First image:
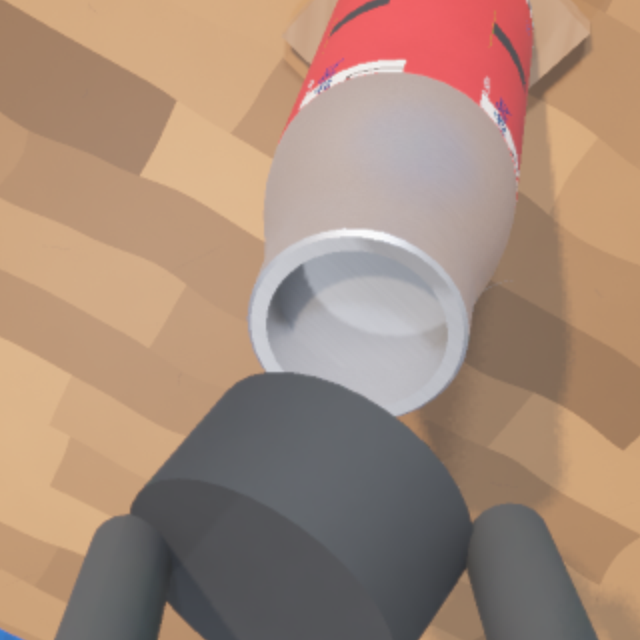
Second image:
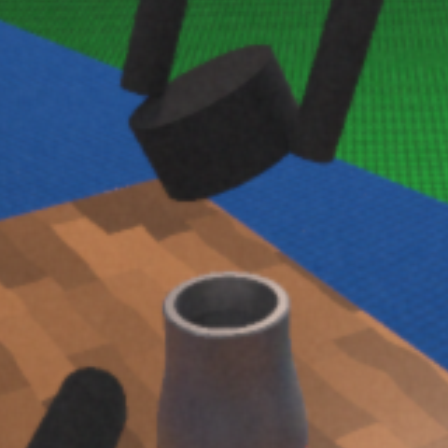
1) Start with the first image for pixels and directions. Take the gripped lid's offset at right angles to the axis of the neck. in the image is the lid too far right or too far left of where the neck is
too far right
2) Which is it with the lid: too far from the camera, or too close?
Too close to the camera, 3.1 mm.
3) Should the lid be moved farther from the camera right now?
Yes
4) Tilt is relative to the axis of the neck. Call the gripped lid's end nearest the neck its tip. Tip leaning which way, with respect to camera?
Toward the camera.
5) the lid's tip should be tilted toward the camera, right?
no
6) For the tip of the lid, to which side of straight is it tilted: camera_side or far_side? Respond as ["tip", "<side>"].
["tip", "camera_side"]
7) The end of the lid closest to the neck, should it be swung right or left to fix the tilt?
It should be swung left.
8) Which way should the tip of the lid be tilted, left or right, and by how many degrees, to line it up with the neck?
Left, 20 degrees
